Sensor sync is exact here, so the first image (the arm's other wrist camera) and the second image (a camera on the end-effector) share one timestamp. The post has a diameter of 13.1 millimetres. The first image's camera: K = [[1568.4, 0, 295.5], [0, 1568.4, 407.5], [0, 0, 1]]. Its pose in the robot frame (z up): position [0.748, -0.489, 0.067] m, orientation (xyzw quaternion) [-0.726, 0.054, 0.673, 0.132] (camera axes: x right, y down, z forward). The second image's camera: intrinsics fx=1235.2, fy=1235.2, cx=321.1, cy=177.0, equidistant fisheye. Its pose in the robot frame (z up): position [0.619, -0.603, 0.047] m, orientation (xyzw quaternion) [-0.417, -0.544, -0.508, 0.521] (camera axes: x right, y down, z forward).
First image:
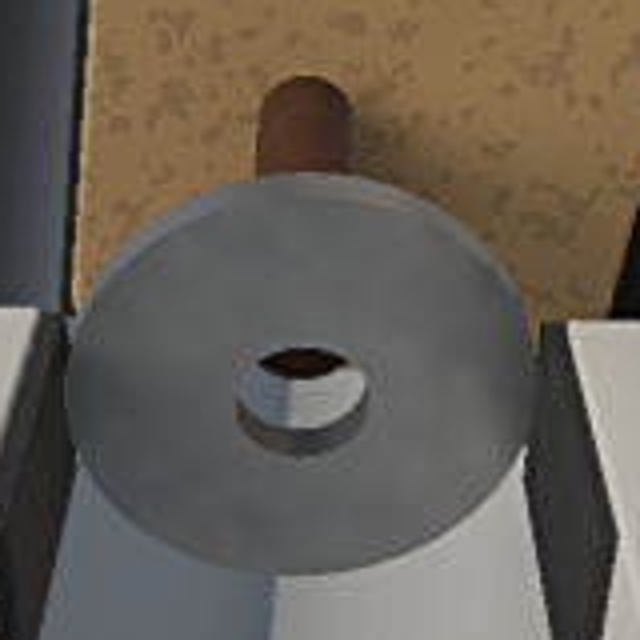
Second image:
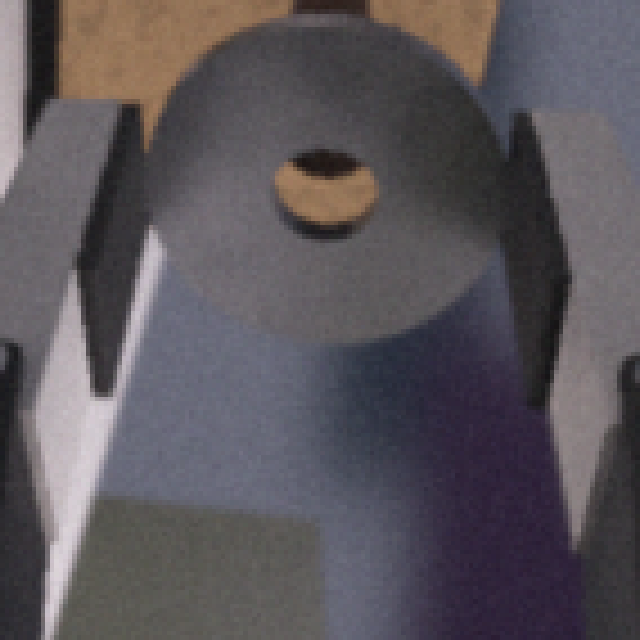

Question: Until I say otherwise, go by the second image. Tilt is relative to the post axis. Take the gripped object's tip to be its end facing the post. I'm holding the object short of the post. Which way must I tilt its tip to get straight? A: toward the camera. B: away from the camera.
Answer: A
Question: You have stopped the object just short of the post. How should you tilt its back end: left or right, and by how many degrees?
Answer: Right, 3°
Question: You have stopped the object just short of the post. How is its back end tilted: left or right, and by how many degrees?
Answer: Left, 3°
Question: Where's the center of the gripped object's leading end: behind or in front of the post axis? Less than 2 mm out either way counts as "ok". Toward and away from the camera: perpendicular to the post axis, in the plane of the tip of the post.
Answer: ok
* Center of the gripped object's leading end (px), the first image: (300, 375)
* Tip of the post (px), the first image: (301, 328)
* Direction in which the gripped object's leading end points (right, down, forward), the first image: [-0.03, -0.60, 0.80]
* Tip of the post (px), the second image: (328, 139)
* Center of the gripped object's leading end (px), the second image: (326, 178)
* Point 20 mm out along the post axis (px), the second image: (326, 225)
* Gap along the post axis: 9.5 mm
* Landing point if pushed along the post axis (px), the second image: (327, 140)
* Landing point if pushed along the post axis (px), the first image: (301, 328)
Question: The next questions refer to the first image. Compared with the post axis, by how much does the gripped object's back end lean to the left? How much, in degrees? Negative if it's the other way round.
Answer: -3
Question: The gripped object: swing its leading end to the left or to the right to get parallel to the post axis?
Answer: Right
